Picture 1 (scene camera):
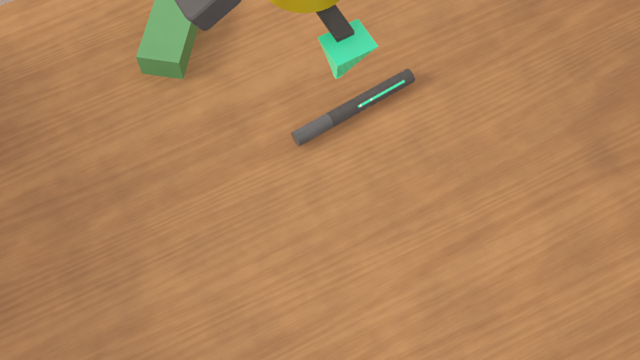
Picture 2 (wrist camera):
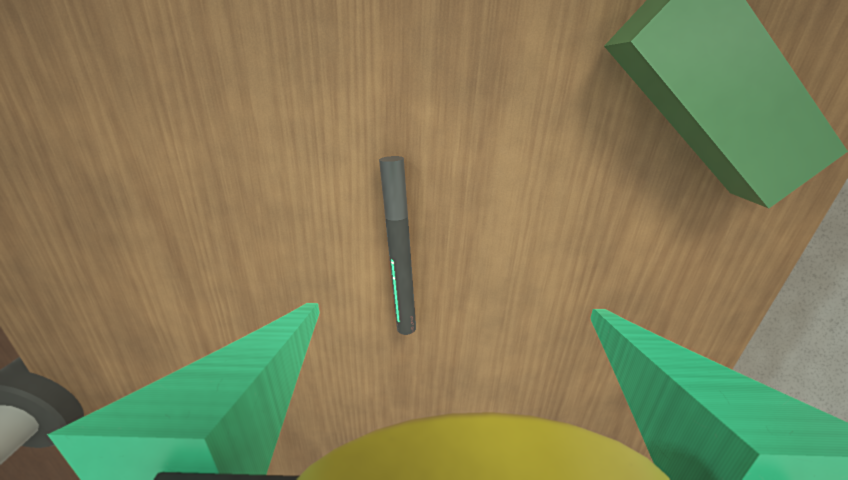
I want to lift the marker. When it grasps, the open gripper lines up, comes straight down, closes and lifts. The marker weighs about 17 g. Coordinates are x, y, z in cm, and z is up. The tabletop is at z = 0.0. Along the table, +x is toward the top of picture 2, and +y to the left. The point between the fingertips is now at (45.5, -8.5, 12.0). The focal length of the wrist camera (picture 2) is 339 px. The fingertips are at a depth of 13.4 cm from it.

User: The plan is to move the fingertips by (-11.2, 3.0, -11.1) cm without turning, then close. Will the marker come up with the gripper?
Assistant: No

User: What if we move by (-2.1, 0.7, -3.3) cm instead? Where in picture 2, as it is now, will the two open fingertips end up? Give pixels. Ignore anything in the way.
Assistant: (330, 302) and (542, 306)

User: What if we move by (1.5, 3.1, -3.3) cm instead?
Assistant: (271, 236) and (502, 240)

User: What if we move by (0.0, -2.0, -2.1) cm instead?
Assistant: (376, 280) and (617, 284)

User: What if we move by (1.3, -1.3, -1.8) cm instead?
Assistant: (357, 258) and (611, 263)
